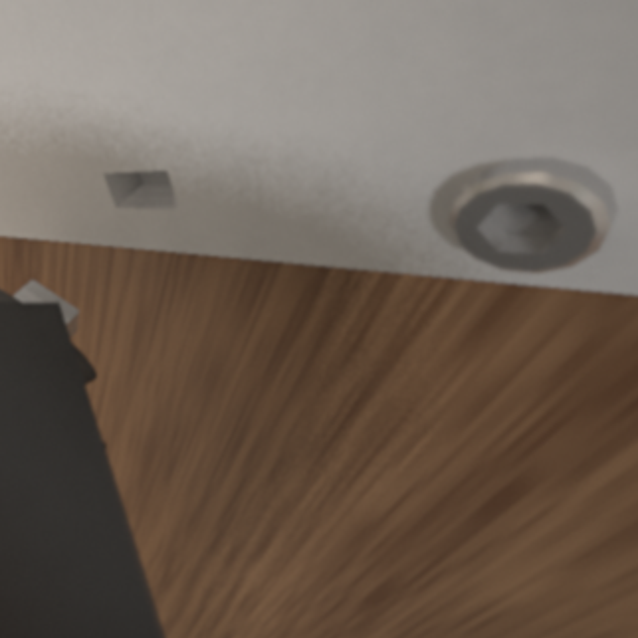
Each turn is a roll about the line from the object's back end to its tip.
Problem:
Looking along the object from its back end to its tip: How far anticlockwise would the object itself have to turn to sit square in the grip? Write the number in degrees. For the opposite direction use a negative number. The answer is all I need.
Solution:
-4.5

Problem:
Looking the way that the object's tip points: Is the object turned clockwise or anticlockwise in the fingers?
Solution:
Anticlockwise
